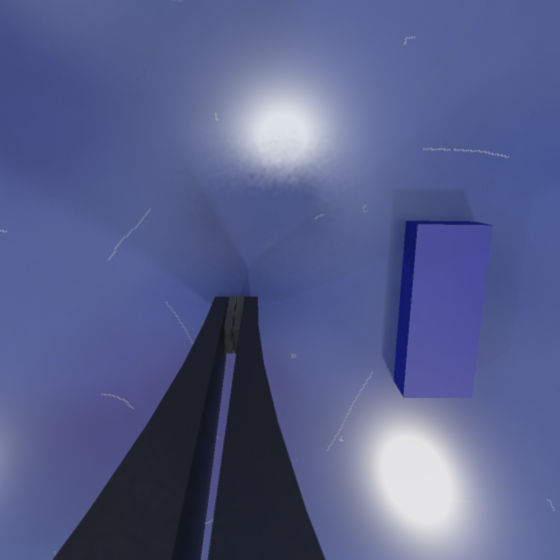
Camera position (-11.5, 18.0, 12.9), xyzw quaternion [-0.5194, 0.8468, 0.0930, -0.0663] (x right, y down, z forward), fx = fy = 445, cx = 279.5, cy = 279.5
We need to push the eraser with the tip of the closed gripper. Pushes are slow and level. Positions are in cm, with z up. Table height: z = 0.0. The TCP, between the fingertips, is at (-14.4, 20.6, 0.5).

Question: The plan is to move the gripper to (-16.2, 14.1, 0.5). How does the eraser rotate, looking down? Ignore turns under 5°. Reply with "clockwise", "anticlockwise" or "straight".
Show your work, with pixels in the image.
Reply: The push goes from (237, 307) to (468, 261).
In the image, it goes mostly right.
The center of mass is at (439, 309).
The push's line passes above the center of mass.
Pushing right, above the center of mass, turns it clockwise.
Answer: clockwise
